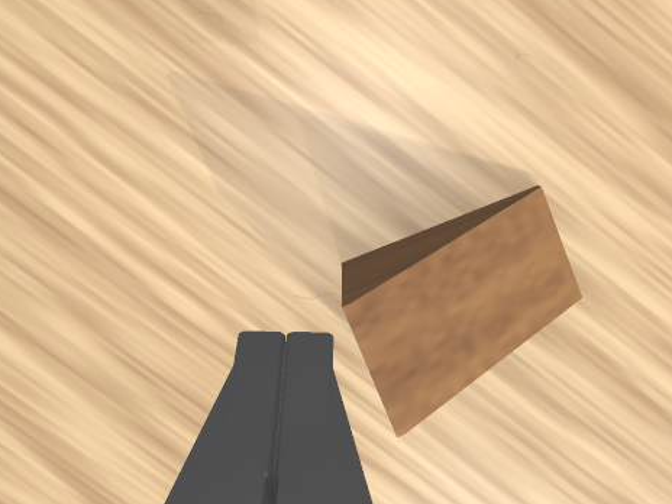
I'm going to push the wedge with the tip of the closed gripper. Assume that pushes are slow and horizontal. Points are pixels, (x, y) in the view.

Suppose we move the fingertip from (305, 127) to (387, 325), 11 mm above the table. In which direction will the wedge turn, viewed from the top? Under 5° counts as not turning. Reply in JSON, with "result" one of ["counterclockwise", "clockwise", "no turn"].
{"result": "counterclockwise"}
